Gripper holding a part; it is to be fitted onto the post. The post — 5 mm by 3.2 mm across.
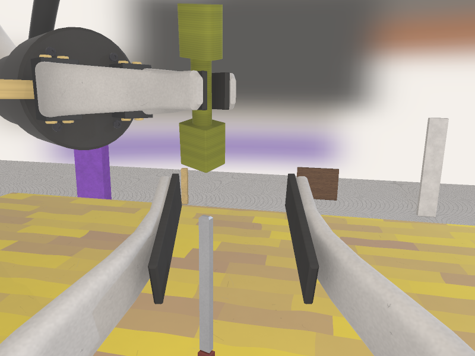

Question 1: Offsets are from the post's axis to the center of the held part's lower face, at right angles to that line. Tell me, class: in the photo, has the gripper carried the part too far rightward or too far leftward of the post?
It has carried it too far leftward.

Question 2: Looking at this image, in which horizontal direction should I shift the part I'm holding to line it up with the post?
To the right.

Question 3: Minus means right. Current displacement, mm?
1.1 mm

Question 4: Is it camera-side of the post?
Yes.

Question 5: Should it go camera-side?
No.

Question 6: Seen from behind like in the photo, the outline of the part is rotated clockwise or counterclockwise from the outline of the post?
clockwise

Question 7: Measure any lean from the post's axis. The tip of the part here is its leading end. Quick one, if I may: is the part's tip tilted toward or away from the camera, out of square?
Away

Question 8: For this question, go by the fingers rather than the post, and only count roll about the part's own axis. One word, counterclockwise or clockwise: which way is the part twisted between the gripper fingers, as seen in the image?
counterclockwise
